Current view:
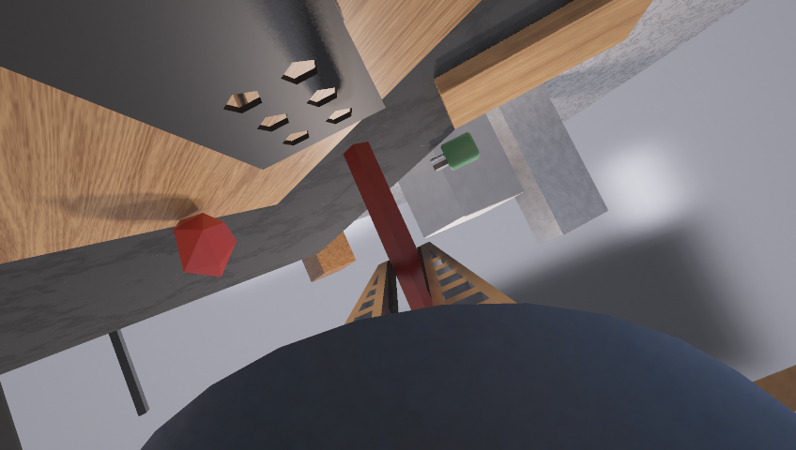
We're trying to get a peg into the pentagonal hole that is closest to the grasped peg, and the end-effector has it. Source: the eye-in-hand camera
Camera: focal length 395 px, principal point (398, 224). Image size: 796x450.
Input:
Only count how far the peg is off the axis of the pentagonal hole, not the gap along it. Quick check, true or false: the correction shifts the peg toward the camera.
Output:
True
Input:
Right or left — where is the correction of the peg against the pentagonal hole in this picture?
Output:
Left
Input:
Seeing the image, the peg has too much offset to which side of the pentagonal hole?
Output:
The right
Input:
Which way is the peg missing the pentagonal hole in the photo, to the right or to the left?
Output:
It's missing it to the right.
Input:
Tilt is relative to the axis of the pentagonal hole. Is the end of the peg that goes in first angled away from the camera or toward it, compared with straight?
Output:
away
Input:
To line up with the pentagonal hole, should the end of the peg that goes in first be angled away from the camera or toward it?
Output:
toward
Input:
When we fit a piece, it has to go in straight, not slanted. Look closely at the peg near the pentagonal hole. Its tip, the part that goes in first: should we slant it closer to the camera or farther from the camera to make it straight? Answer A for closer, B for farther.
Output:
A
